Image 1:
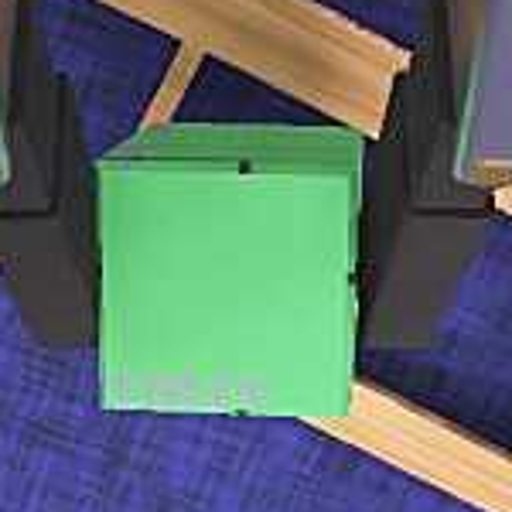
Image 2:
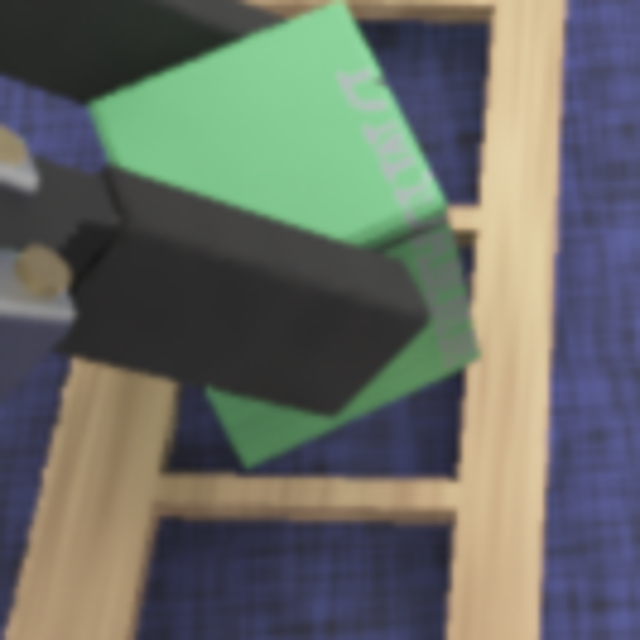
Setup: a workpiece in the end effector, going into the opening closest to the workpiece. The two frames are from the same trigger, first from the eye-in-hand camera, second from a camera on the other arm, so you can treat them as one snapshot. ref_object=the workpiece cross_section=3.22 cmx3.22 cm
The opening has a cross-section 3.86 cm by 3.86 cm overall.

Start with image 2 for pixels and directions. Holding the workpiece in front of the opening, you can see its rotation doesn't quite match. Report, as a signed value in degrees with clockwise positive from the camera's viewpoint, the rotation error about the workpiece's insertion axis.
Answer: -27 degrees
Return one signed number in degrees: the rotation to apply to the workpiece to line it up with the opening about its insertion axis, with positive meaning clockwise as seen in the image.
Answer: 27
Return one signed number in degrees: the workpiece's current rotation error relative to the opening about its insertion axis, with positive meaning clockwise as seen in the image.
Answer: -27
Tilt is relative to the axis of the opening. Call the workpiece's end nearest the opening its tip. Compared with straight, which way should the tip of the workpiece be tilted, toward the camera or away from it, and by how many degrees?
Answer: Toward the camera, 5°
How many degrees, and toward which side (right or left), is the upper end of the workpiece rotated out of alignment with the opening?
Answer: 4° to the left
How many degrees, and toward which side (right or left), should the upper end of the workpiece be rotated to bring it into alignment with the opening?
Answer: 4° to the right
